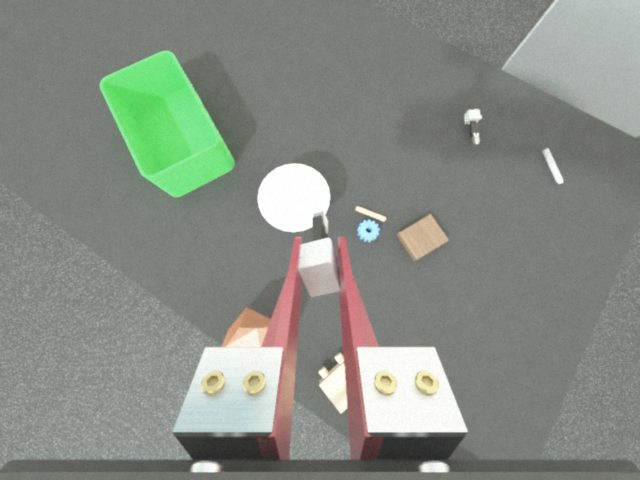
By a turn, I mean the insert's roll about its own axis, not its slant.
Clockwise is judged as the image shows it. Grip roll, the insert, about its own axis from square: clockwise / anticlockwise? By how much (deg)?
Anticlockwise, 16.6 deg

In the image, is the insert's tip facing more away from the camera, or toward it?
Away
